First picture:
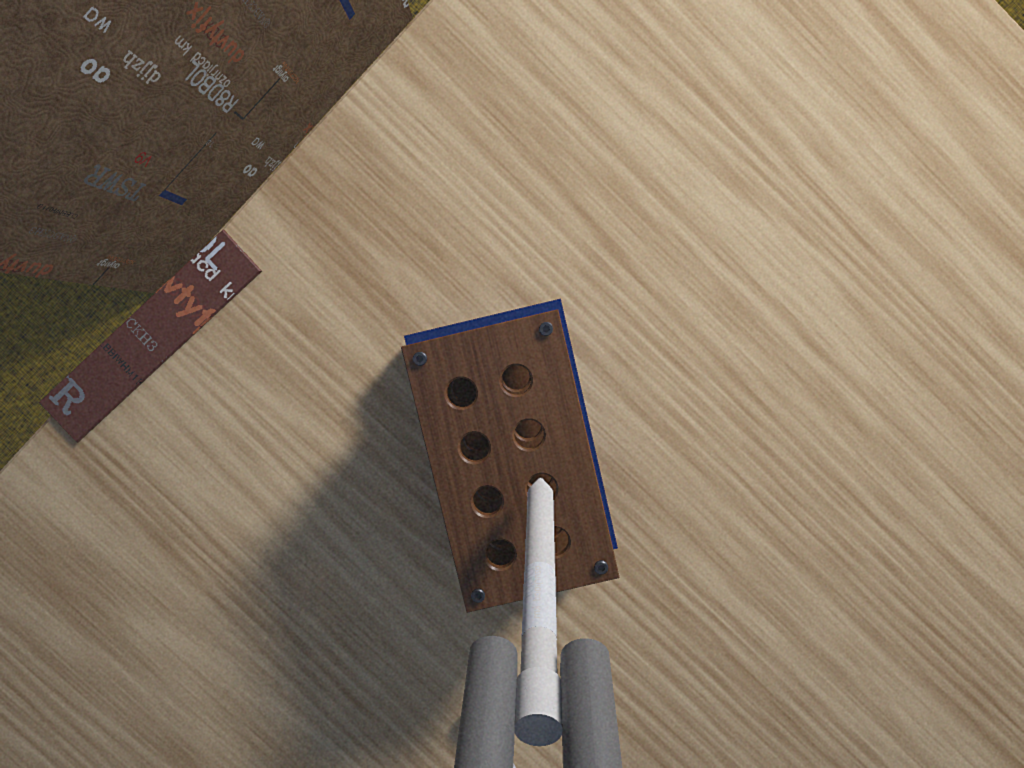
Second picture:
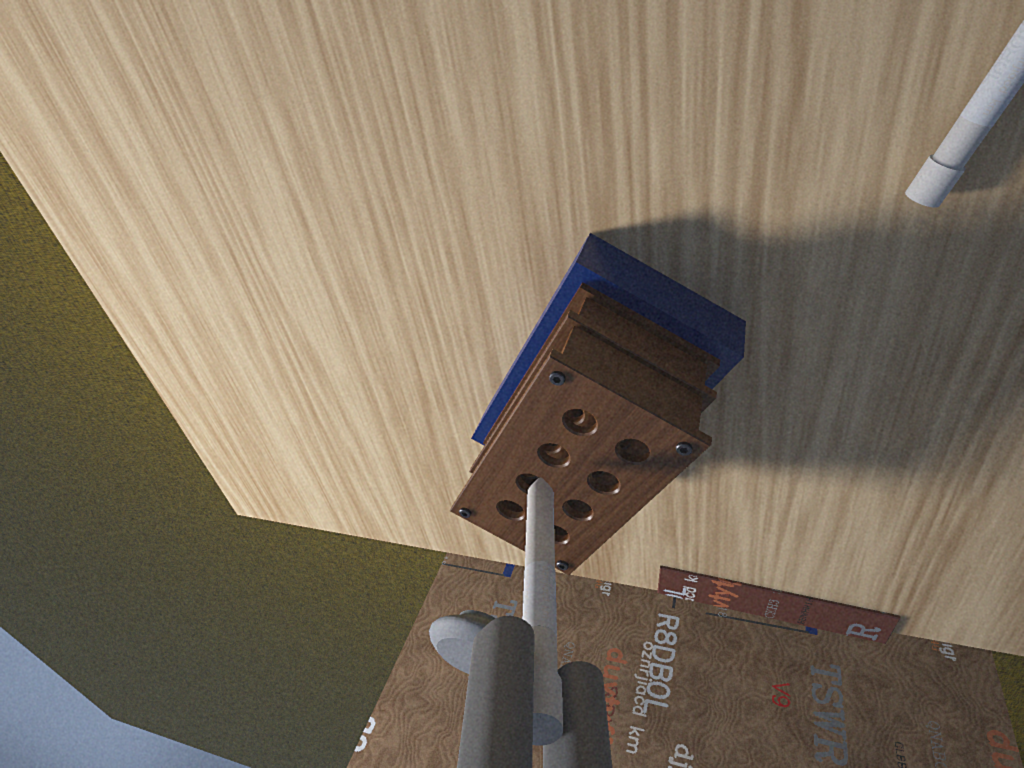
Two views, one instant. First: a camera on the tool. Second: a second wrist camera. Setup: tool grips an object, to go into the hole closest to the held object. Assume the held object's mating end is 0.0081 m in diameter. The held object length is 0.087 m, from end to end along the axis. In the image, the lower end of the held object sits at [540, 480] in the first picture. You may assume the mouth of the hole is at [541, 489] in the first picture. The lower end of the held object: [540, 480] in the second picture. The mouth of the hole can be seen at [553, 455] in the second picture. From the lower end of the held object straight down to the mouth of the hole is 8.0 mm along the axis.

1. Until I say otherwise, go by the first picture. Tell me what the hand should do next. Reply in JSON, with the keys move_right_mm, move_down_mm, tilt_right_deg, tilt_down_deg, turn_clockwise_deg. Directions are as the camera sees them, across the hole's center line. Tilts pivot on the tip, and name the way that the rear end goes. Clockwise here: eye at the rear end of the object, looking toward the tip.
{"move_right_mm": 0.8, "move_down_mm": 4.6, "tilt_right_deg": 2, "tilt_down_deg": -21, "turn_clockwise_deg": 0}
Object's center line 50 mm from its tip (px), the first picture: [539, 592]
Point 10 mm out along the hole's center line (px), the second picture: [545, 477]
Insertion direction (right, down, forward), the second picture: [0.31, -0.62, 0.72]
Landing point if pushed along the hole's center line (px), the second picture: [547, 462]
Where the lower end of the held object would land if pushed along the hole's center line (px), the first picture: [539, 475]
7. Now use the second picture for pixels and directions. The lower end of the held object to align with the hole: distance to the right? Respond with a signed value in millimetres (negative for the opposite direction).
1.2
